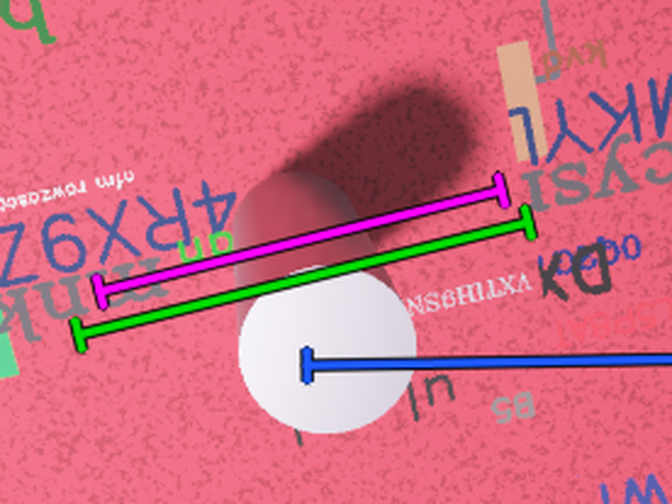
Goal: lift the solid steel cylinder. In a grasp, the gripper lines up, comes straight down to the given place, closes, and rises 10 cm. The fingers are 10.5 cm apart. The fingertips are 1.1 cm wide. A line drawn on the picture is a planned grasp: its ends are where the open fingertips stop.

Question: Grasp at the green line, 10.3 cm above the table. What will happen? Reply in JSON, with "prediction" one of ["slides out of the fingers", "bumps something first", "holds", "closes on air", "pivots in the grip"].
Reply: {"prediction": "closes on air"}
